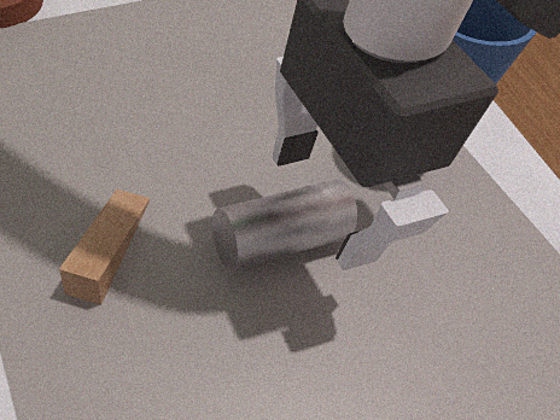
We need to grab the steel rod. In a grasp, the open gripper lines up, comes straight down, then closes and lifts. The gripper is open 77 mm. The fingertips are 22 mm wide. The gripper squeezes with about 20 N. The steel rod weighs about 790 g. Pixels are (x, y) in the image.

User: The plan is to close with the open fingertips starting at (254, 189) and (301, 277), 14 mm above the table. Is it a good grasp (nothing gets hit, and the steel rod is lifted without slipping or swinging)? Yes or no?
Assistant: Yes
